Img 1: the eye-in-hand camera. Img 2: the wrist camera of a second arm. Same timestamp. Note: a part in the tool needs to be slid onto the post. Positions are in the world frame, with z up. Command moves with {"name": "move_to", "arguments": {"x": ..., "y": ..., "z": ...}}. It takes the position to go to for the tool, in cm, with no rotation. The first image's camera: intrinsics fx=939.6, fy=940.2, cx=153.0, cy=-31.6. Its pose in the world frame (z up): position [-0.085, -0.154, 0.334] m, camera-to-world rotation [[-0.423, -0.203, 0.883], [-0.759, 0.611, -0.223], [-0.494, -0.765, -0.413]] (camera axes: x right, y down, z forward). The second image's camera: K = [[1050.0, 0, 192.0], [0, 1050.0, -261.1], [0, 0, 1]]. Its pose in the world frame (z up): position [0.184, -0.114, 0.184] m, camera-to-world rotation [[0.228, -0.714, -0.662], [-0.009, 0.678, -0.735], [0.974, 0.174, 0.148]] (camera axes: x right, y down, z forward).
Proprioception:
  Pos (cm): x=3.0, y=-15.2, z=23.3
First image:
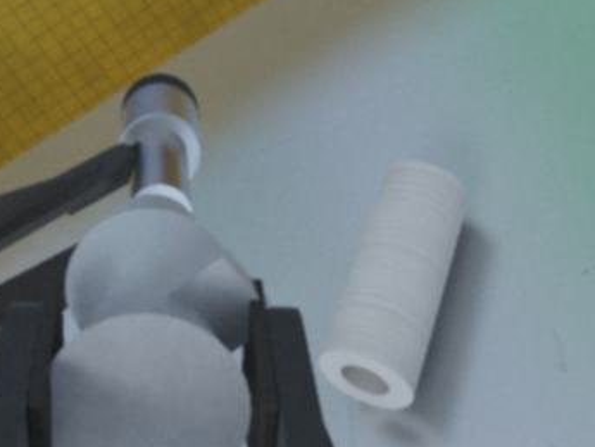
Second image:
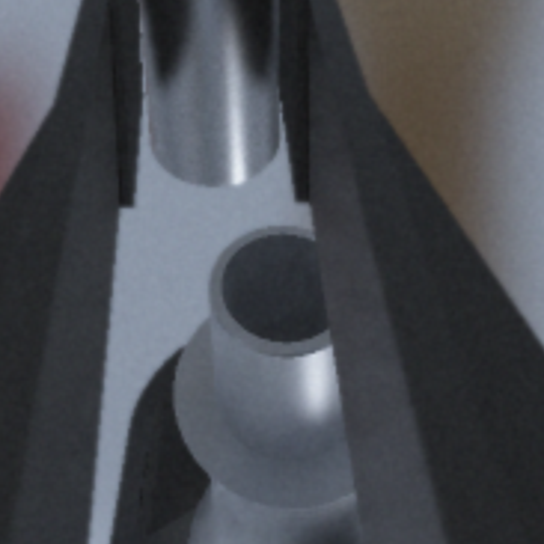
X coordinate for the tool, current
3.0 cm
